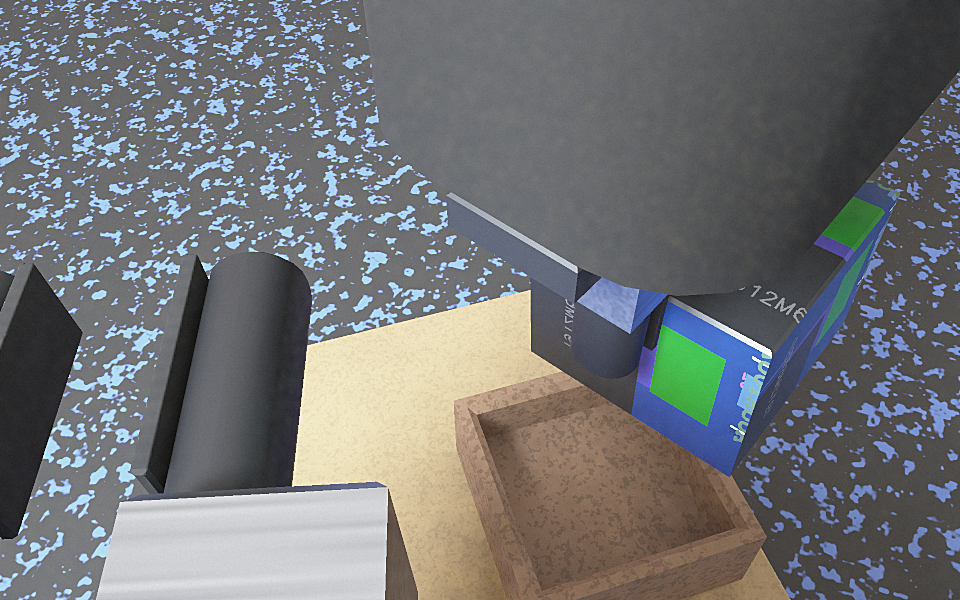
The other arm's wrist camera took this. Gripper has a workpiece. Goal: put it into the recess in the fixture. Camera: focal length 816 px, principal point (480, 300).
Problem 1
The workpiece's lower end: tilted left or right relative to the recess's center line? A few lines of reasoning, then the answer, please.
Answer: Lower end at (686, 339)
10 mm back along its center line: (693, 309)
If it were straight, that would be at (695, 309)
The difference has a component of 2.2 px left
At about 5.01 px/mm, that's 2.2 / 5.01 = 0.4 mm
Its back end leans asin(0.4 / 10) = 2° that way, so its lower end points right
Answer: right
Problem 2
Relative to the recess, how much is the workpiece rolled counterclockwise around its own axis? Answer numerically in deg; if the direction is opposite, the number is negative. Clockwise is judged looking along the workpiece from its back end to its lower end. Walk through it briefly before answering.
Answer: Across its lower end, its midline runs from (598, 289) to (786, 395)
Matched to the recess, that would run from (640, 266) to (741, 426)
So it's rolled about 31° counterclockwise
Answer: 31
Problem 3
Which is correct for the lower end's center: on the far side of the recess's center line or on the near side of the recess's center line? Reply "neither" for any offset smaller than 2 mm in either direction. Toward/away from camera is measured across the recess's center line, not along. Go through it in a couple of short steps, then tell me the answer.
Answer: Lower end at (686, 339), recess at (600, 464)
Gap along the axis ≈ 45.8 mm
Pushed straight in, it lands at (654, 448)
Its miss has a component of 30.3 px to the far side
Scale that way ≈ 3.38 px/mm
Offset = 30.3 / 3.38 = 9.0 mm
Answer: far side
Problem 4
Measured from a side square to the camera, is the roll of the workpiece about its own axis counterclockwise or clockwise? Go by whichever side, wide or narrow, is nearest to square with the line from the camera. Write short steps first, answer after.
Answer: Across its lower end, its midline runs from (598, 289) to (786, 395)
Square to the camera, that would run from (581, 316) to (799, 363)
So it's rolled about 22° clockwise
Answer: clockwise
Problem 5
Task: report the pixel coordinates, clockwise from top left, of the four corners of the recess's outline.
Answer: (476, 410), (648, 363), (737, 524), (542, 587)
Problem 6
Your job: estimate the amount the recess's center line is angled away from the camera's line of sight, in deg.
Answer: 30
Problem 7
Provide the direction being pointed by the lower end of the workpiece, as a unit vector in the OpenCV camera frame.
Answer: [0.05, 0.66, 0.75]
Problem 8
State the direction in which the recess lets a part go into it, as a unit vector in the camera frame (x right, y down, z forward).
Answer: [0.01, 0.65, 0.76]
